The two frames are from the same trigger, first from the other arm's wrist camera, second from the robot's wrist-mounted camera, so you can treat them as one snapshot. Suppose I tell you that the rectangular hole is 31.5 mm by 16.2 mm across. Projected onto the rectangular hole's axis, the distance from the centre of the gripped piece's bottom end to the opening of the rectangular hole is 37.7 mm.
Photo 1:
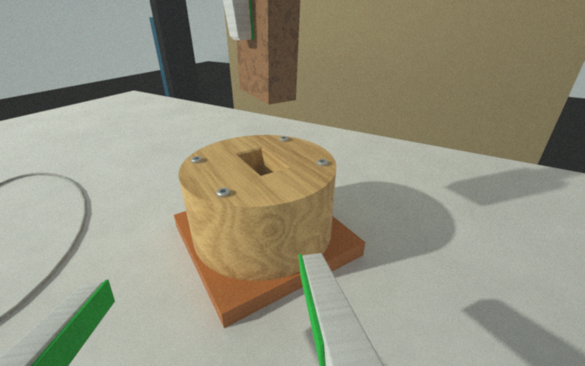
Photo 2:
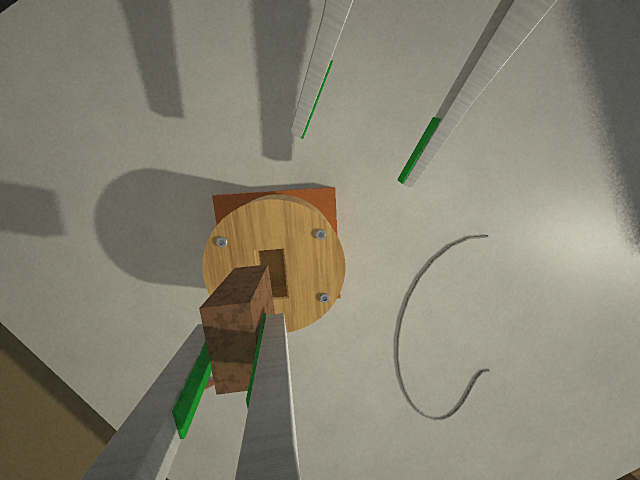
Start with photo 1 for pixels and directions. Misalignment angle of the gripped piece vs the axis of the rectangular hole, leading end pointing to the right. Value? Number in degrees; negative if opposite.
-2
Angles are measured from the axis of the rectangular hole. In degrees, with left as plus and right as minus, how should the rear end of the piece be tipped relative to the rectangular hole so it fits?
+2°
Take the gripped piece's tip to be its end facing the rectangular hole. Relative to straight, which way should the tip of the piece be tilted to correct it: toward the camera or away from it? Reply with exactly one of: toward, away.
toward
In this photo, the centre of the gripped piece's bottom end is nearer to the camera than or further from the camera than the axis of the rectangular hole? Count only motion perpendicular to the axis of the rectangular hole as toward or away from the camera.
Nearer
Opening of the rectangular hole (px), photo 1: (261, 160)
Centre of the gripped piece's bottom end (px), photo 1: (266, 94)
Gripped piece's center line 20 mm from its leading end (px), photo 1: (266, 51)
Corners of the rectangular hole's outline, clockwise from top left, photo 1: (237, 153), (261, 147), (287, 167), (261, 174)
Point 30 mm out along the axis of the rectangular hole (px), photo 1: (258, 108)
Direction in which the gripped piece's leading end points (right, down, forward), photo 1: [-0.04, 0.85, 0.52]
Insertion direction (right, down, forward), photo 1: [0.00, 0.87, 0.50]
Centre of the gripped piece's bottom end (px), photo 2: (256, 297)
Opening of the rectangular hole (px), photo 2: (271, 274)
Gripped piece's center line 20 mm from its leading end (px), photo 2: (247, 317)
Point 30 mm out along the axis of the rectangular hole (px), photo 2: (266, 296)
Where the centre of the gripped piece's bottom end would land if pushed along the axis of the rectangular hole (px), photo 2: (265, 270)
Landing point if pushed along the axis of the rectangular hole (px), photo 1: (269, 160)
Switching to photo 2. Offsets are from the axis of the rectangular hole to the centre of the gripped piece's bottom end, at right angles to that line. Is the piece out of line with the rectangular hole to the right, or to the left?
left
